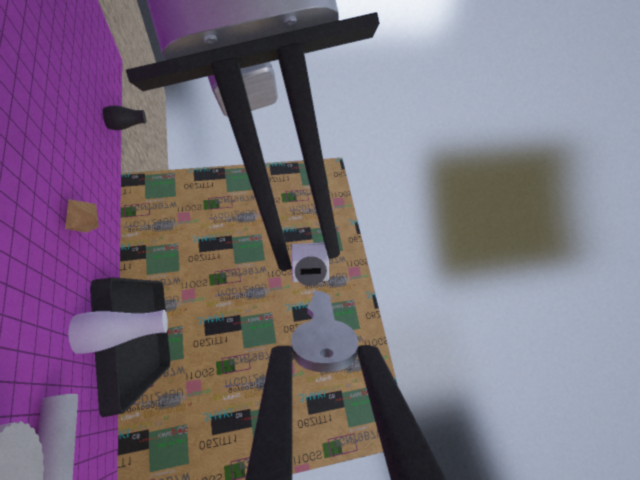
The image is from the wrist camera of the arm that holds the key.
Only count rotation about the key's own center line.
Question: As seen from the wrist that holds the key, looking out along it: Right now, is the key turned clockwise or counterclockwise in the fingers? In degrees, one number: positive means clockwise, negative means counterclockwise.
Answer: -2
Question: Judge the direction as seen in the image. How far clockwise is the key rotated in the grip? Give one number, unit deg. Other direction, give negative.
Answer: -2
